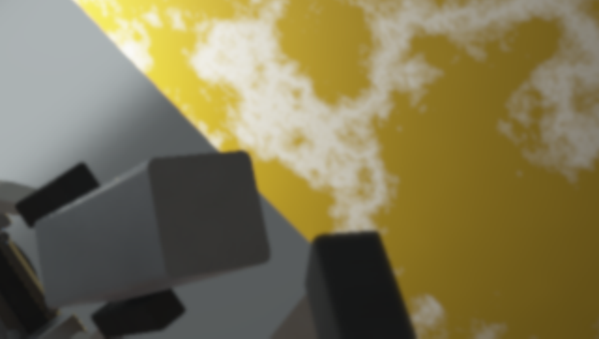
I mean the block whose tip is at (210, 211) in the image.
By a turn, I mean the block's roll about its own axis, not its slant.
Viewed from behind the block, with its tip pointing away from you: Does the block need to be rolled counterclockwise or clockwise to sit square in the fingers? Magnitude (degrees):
27° clockwise

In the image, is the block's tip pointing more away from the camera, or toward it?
Toward
